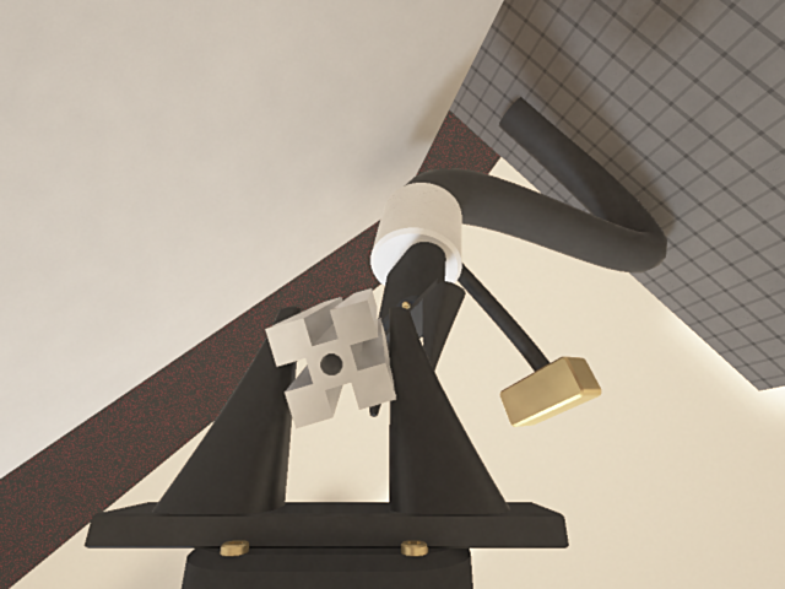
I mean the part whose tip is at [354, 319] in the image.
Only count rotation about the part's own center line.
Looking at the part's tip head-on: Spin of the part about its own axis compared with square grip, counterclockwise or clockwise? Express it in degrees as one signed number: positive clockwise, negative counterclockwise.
15.9

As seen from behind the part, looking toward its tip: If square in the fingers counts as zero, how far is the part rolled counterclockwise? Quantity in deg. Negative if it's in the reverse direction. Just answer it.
15.9

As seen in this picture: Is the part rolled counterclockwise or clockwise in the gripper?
counterclockwise
